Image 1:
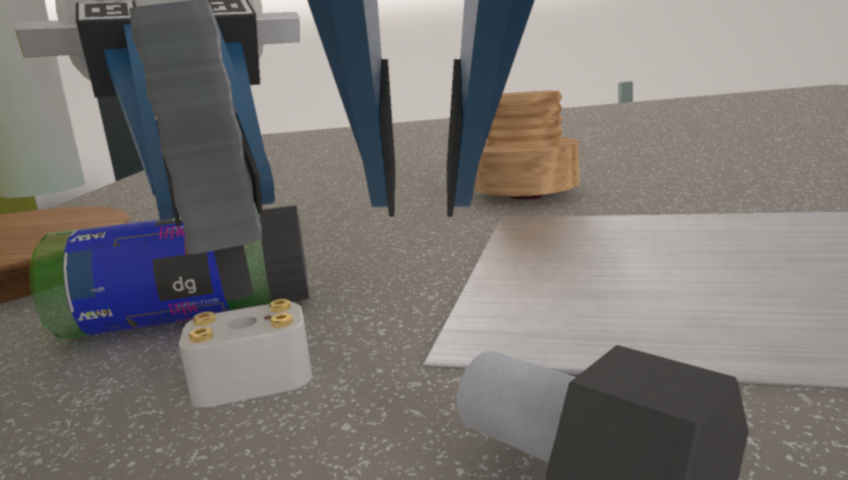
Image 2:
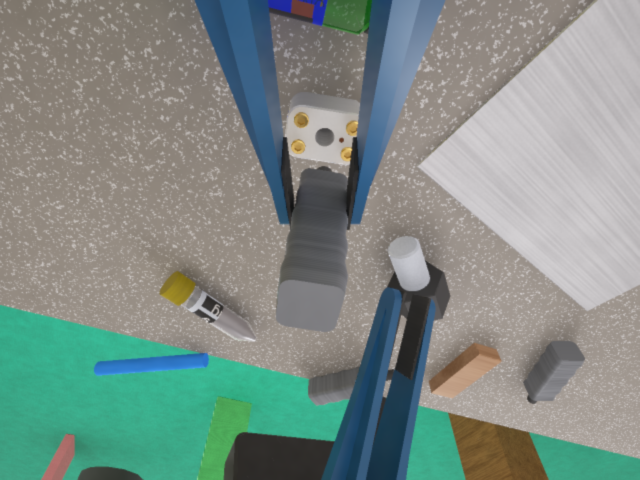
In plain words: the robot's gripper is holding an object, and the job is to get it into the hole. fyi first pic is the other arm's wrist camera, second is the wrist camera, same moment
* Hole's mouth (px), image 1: (242, 322)
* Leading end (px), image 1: (239, 294)
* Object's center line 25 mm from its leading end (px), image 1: (215, 193)
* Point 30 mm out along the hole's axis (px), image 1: (221, 210)
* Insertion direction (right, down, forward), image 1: [0.09, 0.96, 0.27]
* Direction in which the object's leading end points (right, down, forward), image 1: [0.13, 0.95, 0.29]
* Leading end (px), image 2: (323, 173)
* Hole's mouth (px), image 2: (324, 137)
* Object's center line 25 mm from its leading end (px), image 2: (319, 211)
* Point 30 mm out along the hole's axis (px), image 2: (324, 175)
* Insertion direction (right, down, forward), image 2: [0.01, -0.63, 0.78]
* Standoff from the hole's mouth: 11.0 mm
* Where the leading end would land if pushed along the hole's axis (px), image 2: (324, 160)
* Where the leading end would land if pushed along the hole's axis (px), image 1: (246, 336)
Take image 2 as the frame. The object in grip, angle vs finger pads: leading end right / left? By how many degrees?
4° right
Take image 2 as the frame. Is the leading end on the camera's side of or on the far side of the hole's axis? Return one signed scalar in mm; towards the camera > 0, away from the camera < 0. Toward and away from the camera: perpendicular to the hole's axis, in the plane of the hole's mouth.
-9.8
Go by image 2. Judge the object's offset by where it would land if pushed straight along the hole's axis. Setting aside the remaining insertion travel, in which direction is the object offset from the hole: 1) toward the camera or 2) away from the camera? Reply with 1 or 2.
2
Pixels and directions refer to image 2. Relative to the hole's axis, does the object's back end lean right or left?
Left
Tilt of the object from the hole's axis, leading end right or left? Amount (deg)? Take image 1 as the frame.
3° right
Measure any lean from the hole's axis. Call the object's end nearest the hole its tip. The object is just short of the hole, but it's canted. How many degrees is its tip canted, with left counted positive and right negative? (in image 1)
-3°
